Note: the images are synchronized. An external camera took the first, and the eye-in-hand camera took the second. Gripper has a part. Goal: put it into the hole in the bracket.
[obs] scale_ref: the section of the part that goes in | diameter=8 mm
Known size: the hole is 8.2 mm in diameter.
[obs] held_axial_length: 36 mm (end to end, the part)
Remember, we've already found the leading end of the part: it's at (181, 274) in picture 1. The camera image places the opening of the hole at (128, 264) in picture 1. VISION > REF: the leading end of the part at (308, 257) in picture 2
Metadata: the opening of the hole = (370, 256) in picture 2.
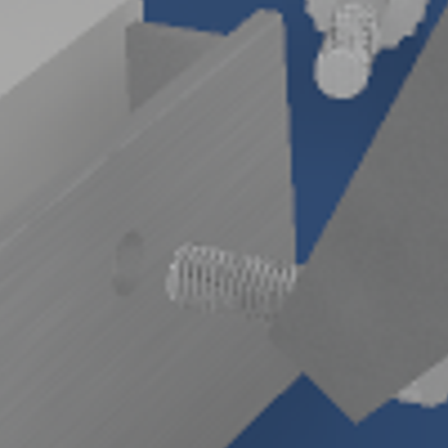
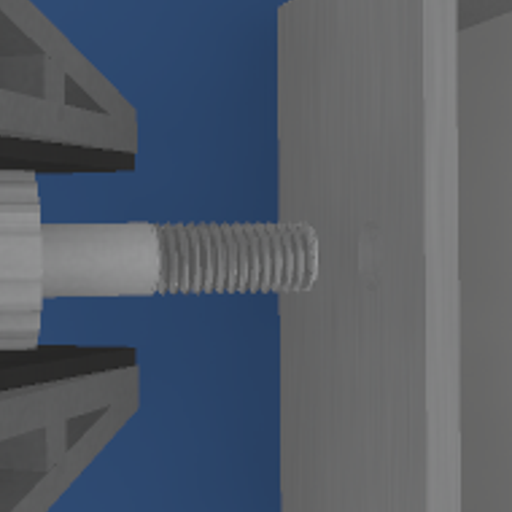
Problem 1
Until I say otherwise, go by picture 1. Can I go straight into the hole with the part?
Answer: Yes. It's lined up and straight, so push it straight in.
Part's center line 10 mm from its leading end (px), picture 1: (254, 288)
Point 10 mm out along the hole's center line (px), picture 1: (199, 278)
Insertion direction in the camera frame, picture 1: [-0.87, -0.08, 0.49]
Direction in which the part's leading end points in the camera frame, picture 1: [-0.87, -0.08, 0.49]
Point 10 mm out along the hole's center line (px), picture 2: (286, 257)
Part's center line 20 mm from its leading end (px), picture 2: (131, 259)
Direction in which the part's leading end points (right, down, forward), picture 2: [0.95, -0.01, 0.31]
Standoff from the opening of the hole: 7.5 mm
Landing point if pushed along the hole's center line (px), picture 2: (370, 256)
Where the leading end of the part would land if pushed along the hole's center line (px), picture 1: (128, 264)
